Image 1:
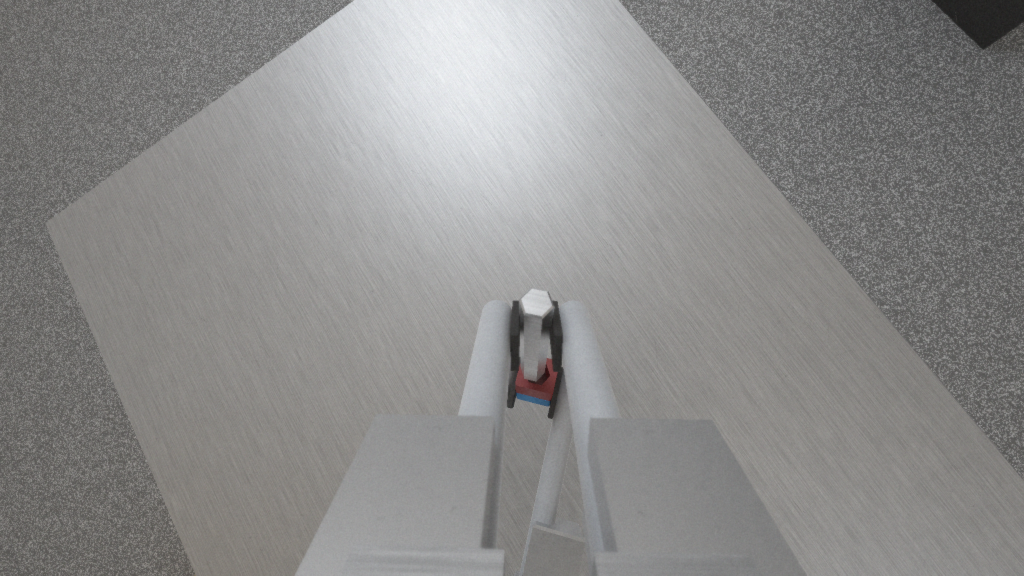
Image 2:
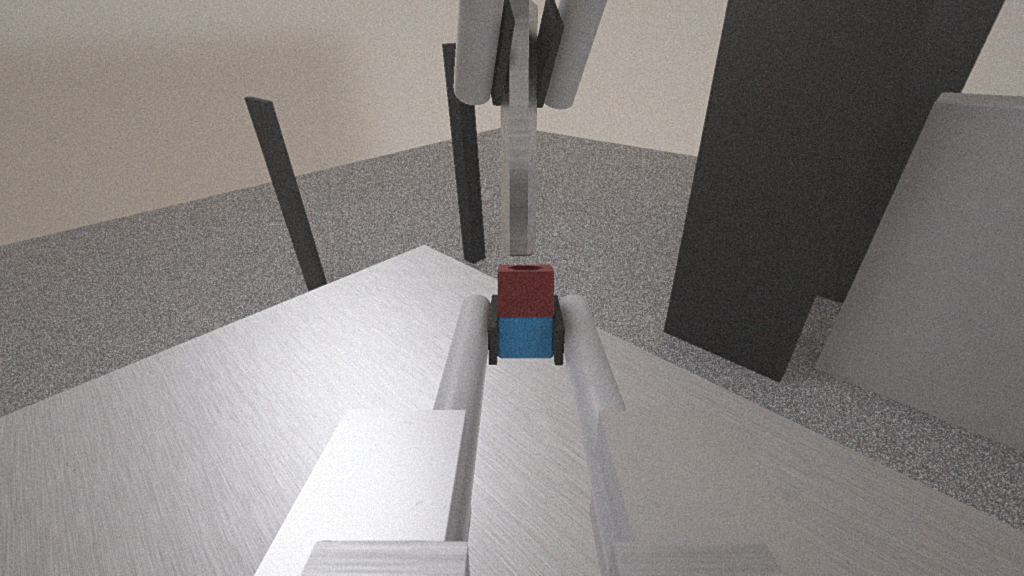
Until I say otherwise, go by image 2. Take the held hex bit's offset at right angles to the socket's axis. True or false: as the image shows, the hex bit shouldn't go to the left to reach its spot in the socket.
True
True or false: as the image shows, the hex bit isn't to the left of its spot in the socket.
False
